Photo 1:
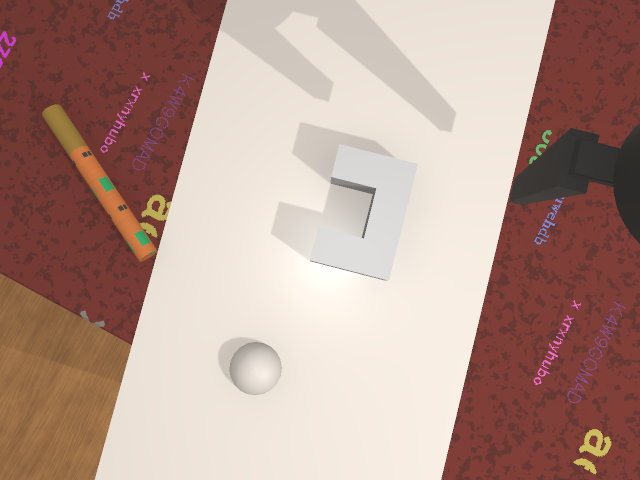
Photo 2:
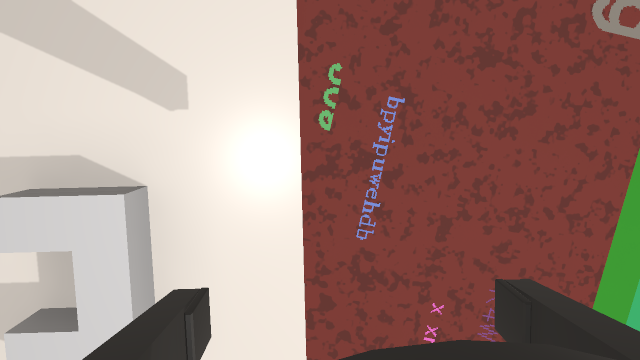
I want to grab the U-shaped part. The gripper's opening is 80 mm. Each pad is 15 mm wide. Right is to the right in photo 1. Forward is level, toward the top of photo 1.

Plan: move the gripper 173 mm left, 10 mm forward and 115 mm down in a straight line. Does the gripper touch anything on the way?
Yes
